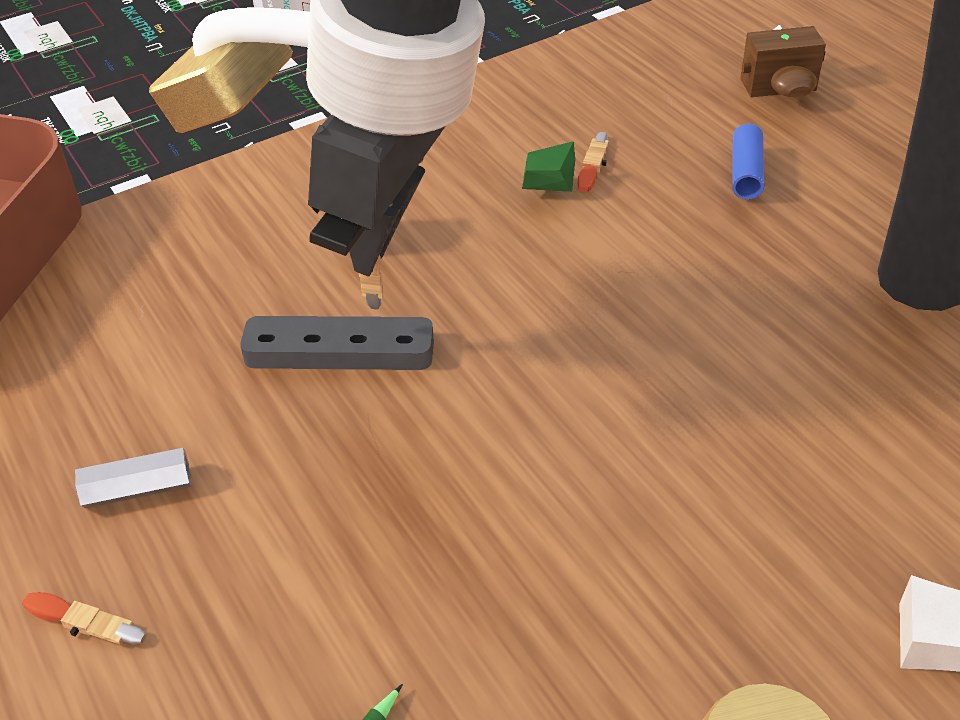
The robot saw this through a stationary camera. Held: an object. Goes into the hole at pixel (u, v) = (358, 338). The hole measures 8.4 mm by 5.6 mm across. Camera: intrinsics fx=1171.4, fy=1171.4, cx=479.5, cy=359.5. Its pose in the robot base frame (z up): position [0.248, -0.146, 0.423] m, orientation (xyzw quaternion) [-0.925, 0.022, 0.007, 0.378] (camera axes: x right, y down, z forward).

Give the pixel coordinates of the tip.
[374, 307]
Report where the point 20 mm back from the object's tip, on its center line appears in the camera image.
[370, 277]
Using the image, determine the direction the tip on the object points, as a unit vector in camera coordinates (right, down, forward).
[0.03, 0.69, 0.72]
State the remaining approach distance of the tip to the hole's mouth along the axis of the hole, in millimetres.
16.5 mm
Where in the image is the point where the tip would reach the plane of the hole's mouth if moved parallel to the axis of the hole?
[377, 331]
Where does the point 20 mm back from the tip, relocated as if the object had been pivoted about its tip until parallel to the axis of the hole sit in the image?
[370, 277]
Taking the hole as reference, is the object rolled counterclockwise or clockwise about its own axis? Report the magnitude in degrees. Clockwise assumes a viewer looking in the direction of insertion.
Clockwise, 10 degrees
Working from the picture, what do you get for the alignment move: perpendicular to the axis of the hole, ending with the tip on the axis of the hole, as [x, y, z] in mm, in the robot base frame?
[-9.6, -4.7, 0.0]
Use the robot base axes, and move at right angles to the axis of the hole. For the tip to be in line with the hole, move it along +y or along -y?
-y
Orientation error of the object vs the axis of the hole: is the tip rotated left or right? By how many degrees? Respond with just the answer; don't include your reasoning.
0 degrees
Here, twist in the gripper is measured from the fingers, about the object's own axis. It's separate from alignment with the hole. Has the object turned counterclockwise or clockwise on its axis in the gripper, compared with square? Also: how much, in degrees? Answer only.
Counterclockwise, 8 degrees
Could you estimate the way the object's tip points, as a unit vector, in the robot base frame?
[0.00, 0.01, -1.00]
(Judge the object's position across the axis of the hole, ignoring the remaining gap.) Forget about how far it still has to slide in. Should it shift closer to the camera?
Yes
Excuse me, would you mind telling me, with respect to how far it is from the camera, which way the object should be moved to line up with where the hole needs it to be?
Nearer the camera
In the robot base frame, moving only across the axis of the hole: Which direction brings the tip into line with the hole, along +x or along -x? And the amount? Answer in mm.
-x, 9.6 mm
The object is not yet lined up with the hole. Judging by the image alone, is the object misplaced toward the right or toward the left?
Toward the right
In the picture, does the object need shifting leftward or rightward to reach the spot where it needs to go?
It needs shifting leftward.
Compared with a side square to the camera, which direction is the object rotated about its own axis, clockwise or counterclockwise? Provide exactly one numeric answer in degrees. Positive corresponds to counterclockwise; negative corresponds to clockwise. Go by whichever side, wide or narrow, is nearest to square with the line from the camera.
-21
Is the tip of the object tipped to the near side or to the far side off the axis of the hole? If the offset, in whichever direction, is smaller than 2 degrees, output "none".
none
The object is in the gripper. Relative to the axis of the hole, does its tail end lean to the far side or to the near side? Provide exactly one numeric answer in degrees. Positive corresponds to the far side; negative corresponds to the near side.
-1
